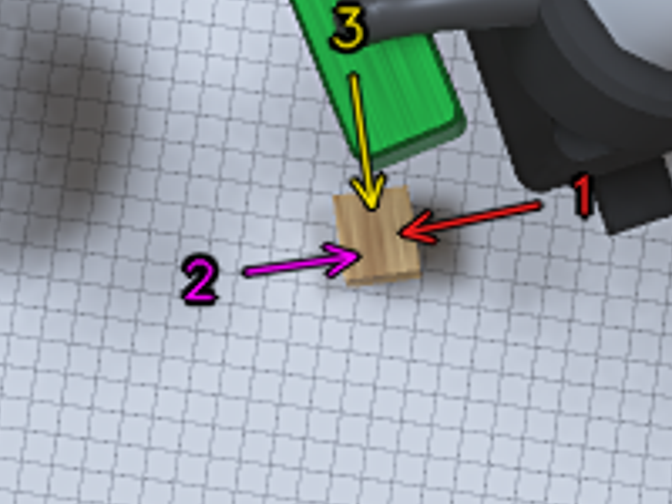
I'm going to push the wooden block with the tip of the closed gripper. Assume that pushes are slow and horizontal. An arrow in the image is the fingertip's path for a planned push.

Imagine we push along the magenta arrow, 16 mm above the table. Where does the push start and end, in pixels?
From (246, 272) to (354, 256)

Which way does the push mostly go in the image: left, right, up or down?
right

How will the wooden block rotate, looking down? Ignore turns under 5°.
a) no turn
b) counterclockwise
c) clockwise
b
